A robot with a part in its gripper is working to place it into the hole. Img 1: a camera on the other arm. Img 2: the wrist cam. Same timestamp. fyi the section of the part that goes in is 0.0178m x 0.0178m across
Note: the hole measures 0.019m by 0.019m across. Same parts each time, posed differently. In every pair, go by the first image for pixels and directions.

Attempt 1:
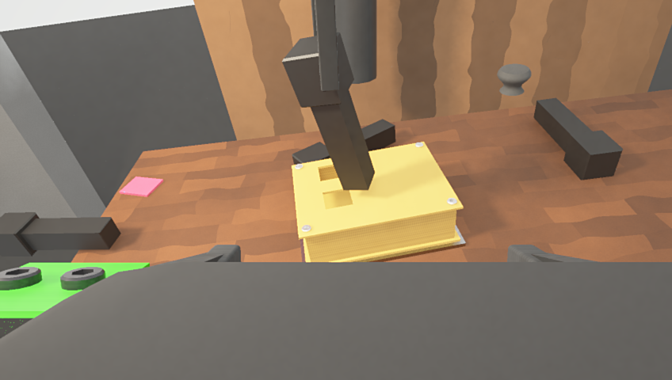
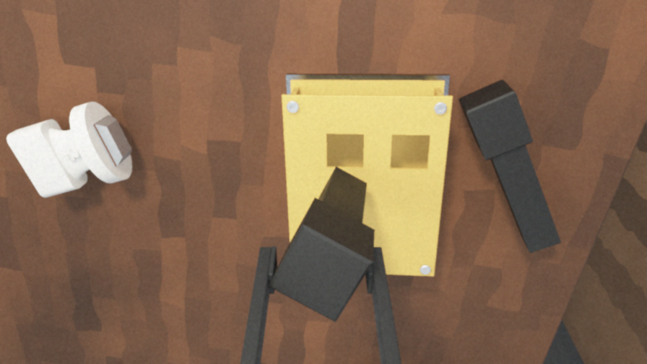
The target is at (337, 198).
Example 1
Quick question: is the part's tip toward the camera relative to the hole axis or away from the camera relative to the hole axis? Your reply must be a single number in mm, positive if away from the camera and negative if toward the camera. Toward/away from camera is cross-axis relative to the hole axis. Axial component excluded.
+0.9
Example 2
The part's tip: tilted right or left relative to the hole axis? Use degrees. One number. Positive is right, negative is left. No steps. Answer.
+10
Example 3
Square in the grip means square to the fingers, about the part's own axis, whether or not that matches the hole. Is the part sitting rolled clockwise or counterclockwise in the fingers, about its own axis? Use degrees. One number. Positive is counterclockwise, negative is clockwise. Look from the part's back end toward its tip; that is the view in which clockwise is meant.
-28

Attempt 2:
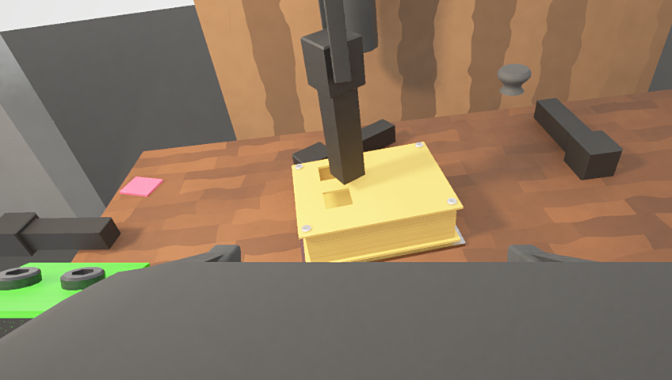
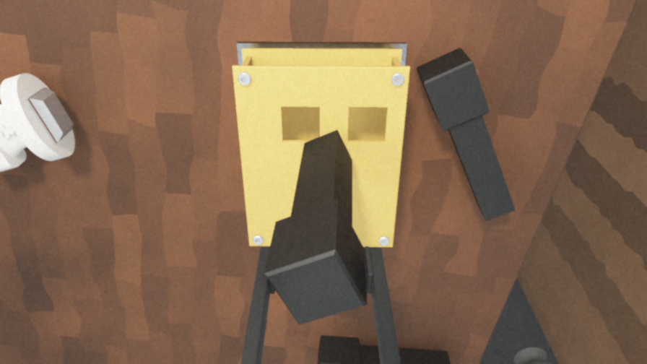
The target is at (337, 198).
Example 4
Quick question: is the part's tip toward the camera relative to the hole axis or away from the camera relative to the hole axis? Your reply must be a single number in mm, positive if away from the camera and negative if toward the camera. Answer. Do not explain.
+14.4
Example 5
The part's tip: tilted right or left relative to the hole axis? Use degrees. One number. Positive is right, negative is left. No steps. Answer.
0
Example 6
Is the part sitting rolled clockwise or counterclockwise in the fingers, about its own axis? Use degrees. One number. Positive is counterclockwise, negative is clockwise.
+25

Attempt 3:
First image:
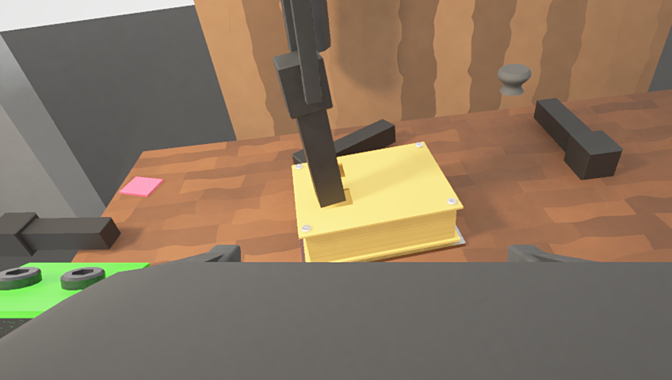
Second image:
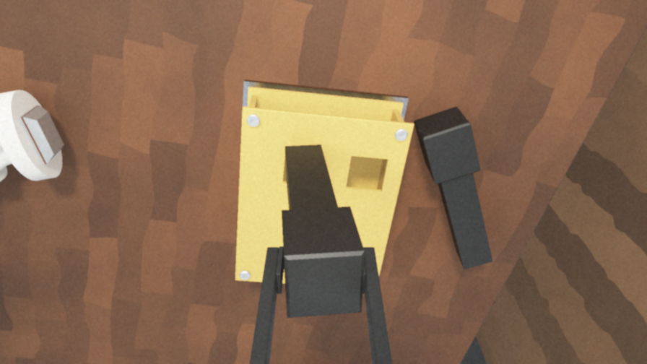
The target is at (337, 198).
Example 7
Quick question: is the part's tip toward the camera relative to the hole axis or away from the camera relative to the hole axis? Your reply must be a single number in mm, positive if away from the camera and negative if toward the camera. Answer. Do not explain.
-0.4
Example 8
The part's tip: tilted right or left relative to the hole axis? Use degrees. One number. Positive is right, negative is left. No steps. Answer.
+3
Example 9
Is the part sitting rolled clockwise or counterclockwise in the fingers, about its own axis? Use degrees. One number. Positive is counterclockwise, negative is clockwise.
0

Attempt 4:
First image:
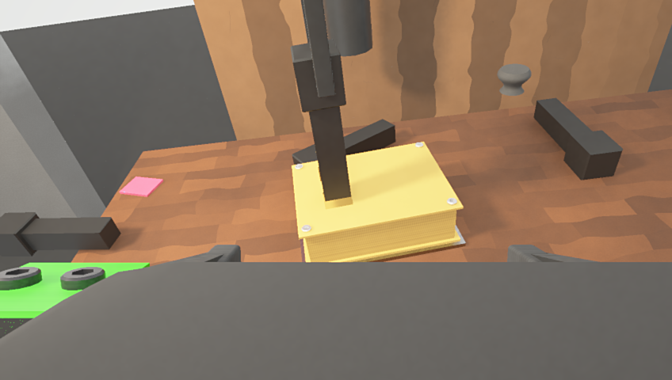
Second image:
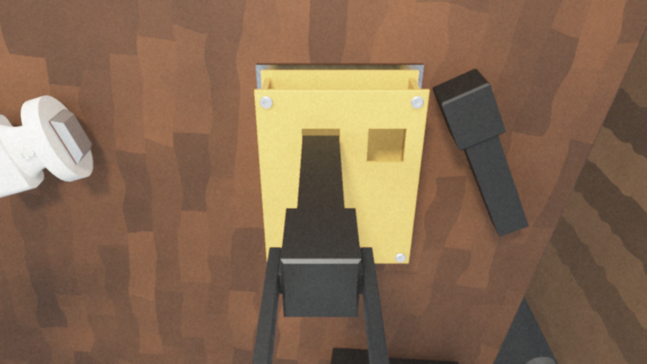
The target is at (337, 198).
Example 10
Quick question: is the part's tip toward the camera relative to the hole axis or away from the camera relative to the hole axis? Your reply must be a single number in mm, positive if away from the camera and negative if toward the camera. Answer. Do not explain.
0.0
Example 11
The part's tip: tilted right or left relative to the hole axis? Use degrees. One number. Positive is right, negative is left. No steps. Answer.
0
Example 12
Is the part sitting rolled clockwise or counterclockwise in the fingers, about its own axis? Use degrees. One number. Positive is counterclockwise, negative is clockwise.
0

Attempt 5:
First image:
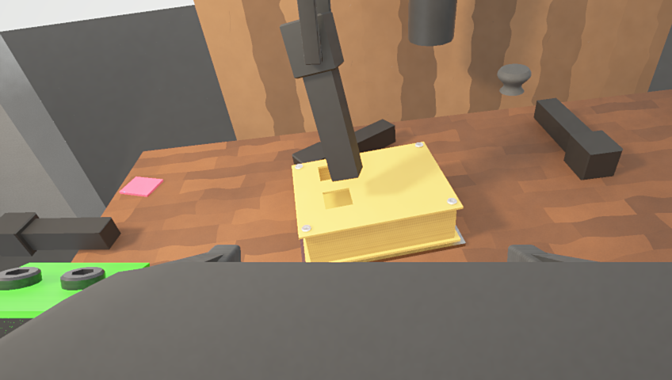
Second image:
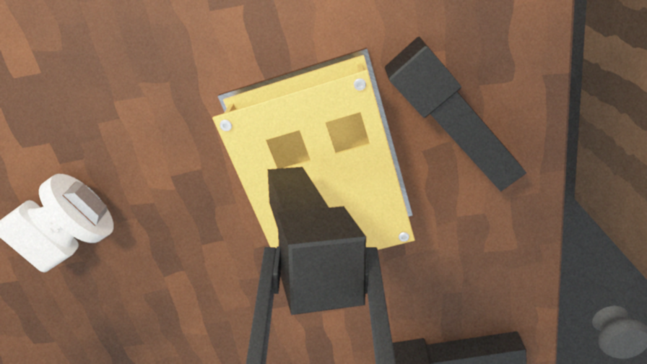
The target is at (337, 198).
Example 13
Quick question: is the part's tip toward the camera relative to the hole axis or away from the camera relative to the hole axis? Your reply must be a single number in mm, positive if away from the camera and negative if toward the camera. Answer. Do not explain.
-2.6
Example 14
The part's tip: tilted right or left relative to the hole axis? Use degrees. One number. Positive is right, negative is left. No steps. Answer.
+7
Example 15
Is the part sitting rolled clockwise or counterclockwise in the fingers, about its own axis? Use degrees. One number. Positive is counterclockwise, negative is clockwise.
+1

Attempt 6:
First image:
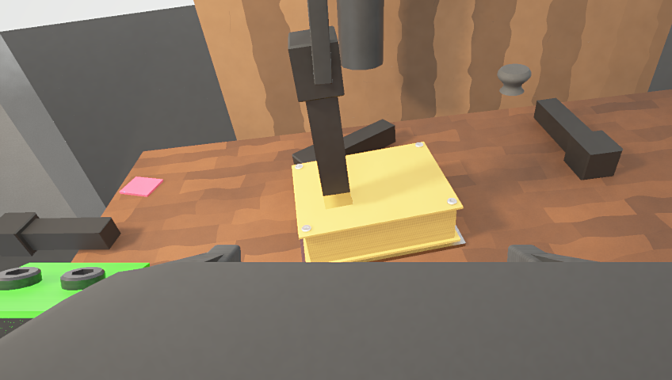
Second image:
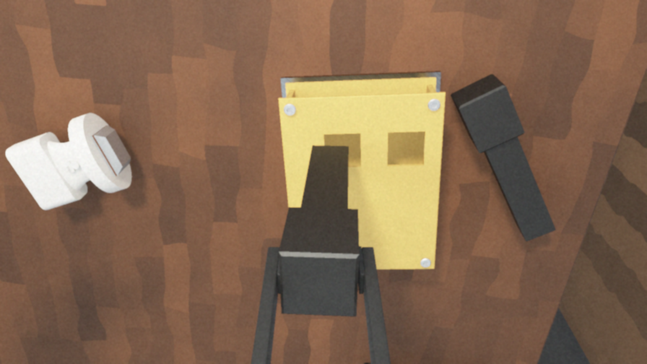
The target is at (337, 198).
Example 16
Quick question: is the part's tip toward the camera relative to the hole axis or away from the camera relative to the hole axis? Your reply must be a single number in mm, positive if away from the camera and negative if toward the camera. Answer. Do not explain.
-6.0
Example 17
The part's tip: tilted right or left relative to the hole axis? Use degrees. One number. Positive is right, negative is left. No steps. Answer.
0
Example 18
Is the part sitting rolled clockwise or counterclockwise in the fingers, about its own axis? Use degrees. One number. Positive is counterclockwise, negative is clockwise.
0
